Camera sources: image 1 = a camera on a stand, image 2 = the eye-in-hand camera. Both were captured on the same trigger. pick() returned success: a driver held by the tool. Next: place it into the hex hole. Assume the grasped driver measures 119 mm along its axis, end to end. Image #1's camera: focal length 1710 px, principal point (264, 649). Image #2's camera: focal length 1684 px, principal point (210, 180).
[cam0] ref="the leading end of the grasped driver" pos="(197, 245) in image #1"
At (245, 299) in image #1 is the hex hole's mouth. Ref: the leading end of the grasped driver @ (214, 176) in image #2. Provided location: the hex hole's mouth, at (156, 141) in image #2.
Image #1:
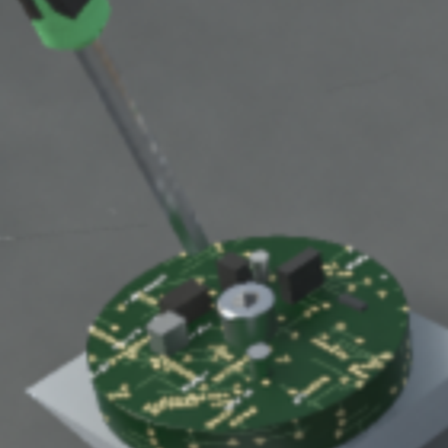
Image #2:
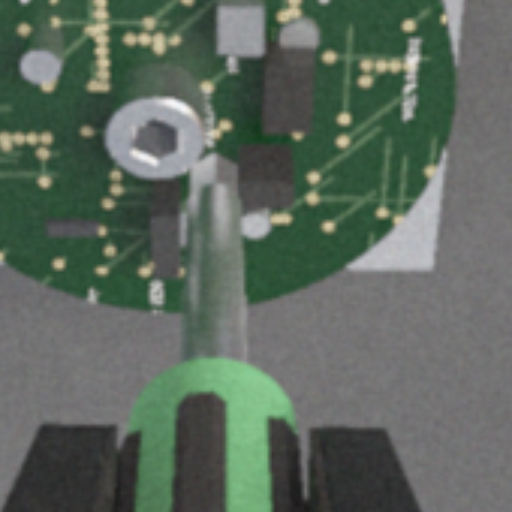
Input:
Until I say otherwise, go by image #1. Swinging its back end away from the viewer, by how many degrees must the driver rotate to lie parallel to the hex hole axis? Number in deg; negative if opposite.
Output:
10
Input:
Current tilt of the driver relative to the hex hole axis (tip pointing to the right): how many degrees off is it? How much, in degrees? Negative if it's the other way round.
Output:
14
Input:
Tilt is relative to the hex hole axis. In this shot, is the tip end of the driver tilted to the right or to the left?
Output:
It's tilted to the right.
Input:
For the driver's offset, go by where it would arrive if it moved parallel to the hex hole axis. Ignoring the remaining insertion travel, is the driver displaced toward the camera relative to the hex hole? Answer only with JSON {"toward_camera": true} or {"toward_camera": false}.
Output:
{"toward_camera": false}
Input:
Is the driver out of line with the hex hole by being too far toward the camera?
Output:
No
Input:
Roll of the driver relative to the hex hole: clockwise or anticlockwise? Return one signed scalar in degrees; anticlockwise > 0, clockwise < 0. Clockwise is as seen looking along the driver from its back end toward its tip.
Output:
0
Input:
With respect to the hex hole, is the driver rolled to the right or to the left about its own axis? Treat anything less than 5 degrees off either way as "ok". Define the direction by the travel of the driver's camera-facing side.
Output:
ok
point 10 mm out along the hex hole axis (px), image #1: (238, 259)
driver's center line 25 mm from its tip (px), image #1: (150, 159)
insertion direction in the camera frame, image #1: [0.14, 0.69, 0.71]
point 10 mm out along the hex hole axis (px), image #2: (153, 191)
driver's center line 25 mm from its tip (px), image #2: (213, 264)
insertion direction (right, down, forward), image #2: [0.01, -0.61, 0.79]
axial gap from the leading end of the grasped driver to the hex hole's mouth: 13 mm
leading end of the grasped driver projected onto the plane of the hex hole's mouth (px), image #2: (215, 110)
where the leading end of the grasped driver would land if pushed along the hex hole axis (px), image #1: (207, 298)
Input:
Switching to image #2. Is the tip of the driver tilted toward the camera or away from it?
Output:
away
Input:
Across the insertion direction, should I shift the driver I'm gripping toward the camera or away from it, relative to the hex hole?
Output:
I should shift it away from the camera.
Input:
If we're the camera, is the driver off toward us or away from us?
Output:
toward us
